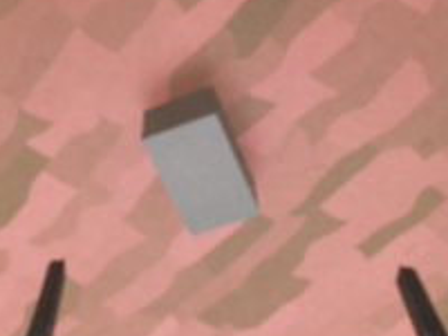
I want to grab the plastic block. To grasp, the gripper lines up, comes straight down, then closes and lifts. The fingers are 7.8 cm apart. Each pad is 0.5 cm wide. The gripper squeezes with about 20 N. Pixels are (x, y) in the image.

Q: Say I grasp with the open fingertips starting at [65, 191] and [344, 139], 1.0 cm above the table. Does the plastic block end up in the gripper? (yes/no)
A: yes
